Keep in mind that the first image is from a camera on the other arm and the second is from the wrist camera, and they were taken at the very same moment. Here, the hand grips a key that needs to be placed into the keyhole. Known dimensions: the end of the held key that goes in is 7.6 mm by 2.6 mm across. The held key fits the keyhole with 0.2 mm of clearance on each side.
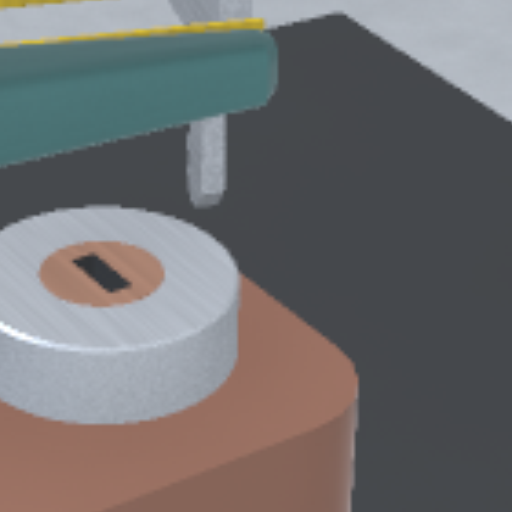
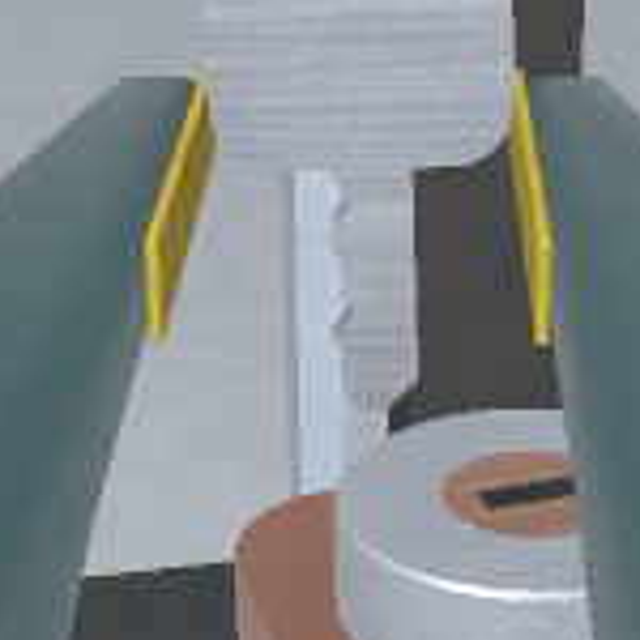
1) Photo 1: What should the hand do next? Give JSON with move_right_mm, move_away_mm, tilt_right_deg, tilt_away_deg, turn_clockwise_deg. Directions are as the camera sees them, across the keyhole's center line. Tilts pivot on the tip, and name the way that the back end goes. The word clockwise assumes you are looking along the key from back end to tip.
{"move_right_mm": -11.2, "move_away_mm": -15.7, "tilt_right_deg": 1, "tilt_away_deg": -1, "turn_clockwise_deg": -19}
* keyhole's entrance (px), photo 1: (101, 273)
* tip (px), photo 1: (203, 201)
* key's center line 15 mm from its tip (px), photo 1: (204, 82)
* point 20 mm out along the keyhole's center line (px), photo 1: (102, 107)
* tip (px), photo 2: (372, 404)
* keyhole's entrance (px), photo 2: (532, 492)
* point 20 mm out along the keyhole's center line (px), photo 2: (538, 247)
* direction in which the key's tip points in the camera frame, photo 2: [0.03, 0.97, 0.24]
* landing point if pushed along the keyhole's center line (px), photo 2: (372, 406)
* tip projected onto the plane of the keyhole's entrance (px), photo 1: (203, 203)

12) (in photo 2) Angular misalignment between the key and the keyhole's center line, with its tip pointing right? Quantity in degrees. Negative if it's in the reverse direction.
1
